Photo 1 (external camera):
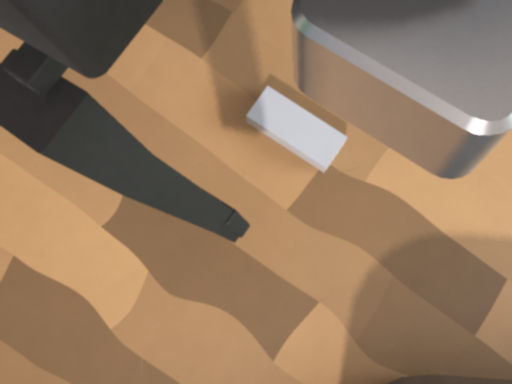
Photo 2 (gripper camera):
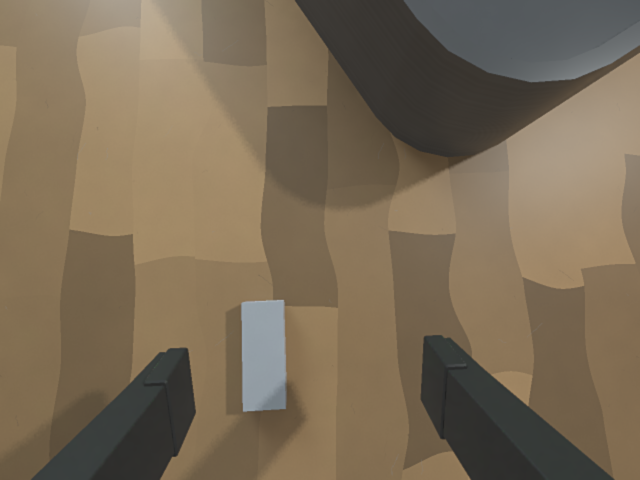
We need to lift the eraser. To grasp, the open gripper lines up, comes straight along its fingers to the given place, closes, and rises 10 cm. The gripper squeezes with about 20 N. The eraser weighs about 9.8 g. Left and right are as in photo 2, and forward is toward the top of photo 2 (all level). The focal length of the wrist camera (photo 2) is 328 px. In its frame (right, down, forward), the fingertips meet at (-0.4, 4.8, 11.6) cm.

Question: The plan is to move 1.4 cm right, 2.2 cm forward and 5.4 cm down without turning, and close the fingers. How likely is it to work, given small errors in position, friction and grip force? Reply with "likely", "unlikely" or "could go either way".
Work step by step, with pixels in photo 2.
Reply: Open fingertips: (258, 306) and (411, 300)
Their height above the table: 0.6 cm
Way in: a finger hits the eraser at (245, 338).
Answer: unlikely
